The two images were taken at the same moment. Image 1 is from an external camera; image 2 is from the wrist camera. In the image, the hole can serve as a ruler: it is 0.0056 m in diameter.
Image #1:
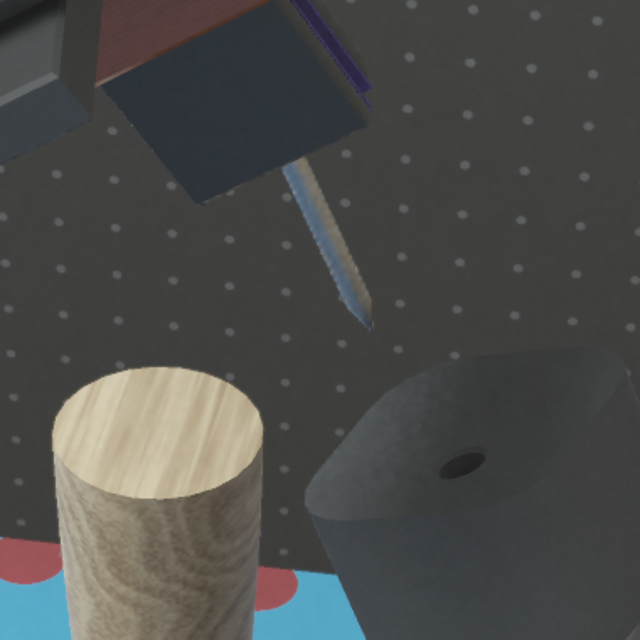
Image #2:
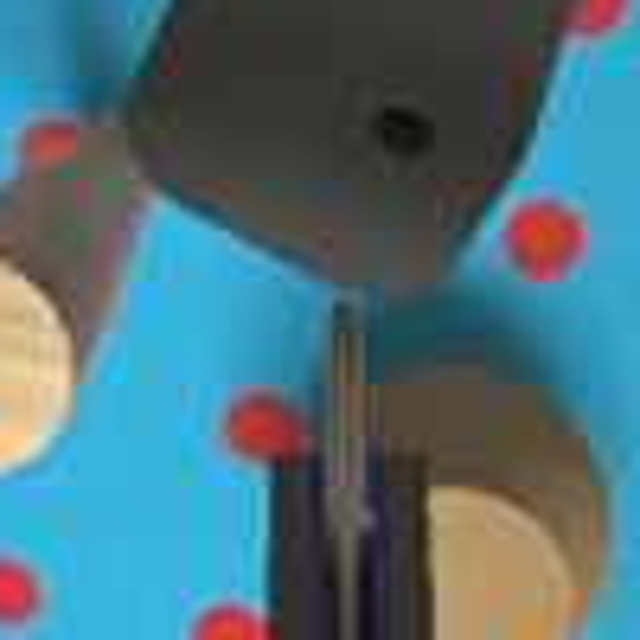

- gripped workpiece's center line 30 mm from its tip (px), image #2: [346, 550]
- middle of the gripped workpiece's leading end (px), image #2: [341, 295]
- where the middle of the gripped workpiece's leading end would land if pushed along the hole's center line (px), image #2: [394, 167]
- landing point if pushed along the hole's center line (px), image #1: [431, 469]
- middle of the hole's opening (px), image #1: [460, 462]
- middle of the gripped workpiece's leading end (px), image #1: [371, 329]
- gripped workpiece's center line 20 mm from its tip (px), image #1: [310, 198]

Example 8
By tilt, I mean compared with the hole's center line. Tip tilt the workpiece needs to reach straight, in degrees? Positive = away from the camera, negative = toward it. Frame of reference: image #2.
-7°
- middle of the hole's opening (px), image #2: [401, 136]
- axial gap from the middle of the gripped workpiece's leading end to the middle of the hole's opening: 18.8 mm

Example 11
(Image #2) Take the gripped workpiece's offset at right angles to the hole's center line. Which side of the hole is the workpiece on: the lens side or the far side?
the far side

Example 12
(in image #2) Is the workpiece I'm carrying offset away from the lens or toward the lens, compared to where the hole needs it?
It's offset away from the lens.

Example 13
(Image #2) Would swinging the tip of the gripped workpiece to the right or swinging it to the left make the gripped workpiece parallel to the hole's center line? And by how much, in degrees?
right, 14°

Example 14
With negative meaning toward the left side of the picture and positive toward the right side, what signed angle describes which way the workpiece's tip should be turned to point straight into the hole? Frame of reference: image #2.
+14°
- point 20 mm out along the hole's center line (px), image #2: [343, 272]

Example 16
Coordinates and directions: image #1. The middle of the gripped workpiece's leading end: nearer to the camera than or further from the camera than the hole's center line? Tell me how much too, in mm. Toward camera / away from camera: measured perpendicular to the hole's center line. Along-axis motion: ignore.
further, 1.4 mm

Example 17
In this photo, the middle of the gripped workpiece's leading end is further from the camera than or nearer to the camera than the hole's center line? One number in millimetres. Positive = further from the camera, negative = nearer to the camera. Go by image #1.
+1.4
